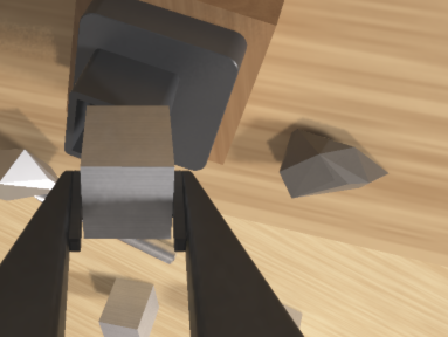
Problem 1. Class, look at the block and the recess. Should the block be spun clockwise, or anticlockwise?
clockwise

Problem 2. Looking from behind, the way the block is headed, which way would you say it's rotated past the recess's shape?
Counterclockwise.

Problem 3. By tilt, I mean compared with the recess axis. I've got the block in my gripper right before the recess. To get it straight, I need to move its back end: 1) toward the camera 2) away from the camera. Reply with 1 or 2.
2

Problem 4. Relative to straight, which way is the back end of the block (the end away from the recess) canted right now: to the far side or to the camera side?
Camera side

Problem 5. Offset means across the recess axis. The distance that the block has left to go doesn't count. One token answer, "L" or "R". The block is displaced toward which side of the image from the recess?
R

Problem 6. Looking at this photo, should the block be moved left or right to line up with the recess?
It should be moved left.

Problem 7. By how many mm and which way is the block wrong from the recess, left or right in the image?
4.4 mm right

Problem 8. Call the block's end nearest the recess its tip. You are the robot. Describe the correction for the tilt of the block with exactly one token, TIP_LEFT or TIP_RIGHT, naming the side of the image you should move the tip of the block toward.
TIP_RIGHT

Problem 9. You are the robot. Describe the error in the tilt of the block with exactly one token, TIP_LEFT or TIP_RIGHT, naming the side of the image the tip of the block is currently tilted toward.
TIP_LEFT

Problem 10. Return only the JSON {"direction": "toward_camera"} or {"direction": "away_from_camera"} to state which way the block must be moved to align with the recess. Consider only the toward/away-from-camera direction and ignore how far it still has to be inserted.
{"direction": "away_from_camera"}

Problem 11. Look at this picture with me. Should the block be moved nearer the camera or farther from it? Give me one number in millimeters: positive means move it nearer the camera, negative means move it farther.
-11.9 mm

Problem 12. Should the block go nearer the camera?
No
